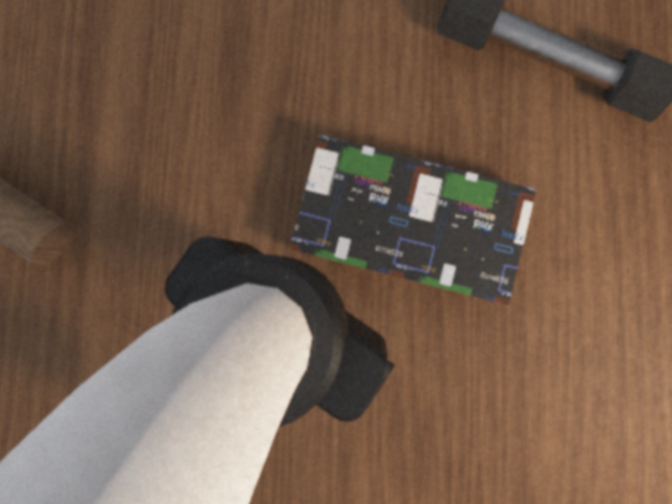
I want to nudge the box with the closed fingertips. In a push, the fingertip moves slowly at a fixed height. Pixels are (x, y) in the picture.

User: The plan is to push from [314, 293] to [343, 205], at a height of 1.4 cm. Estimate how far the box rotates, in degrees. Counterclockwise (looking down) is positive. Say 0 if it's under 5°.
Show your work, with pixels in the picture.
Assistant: In the picture, it goes mostly up.
The center of mass is at [411, 221].
The push's line passes left of the center of mass.
Pushing up, left of the center of mass, turns it clockwise.
Answer: -25
